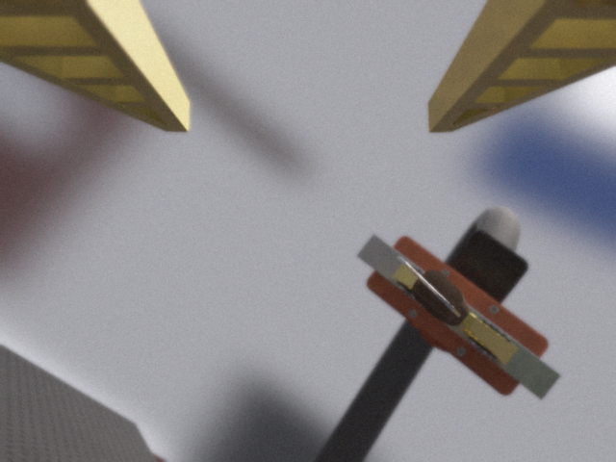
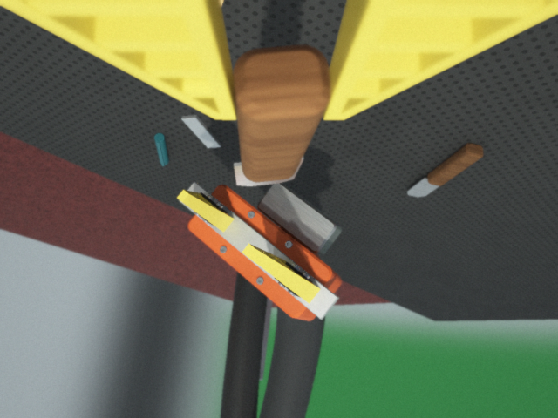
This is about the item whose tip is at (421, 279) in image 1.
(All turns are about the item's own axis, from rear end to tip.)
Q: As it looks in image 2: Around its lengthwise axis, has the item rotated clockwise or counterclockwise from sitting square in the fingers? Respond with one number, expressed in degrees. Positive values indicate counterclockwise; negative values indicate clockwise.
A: 7

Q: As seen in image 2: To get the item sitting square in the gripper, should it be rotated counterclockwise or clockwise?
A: clockwise

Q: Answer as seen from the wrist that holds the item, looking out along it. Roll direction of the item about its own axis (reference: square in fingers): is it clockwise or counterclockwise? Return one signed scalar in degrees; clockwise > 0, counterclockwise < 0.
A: -7

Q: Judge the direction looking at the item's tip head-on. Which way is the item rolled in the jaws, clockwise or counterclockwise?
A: clockwise
